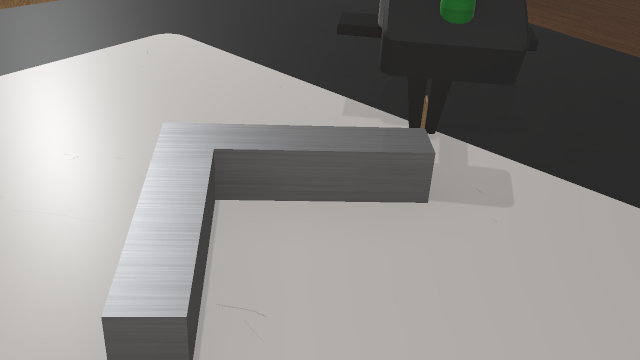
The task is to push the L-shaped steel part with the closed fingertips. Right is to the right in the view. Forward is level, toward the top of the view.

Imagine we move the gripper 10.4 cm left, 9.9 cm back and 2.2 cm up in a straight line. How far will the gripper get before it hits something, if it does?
About 6.1 cm
